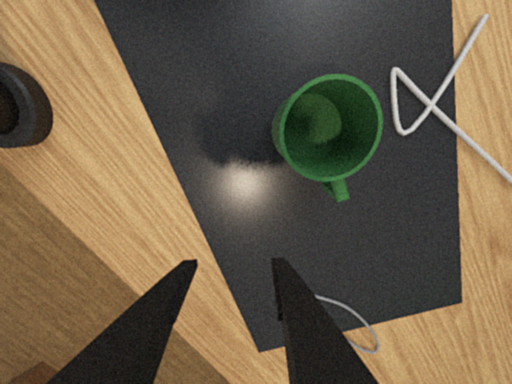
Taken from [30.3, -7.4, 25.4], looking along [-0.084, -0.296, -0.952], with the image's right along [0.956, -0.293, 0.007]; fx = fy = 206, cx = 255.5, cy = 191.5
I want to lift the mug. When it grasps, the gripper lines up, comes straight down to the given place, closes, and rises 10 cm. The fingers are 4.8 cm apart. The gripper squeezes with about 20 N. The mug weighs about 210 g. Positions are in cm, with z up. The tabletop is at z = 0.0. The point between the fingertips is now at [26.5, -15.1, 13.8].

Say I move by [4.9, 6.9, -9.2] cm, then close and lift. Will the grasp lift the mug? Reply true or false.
true

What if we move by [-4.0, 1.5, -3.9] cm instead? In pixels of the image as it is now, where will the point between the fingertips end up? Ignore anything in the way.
[187, 229]

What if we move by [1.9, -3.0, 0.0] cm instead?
[273, 290]

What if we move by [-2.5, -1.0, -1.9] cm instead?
[210, 264]

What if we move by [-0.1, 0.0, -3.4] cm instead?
[237, 235]

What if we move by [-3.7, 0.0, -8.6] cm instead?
[208, 219]

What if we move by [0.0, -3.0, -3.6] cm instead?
[249, 263]

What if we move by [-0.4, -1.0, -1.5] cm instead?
[236, 261]
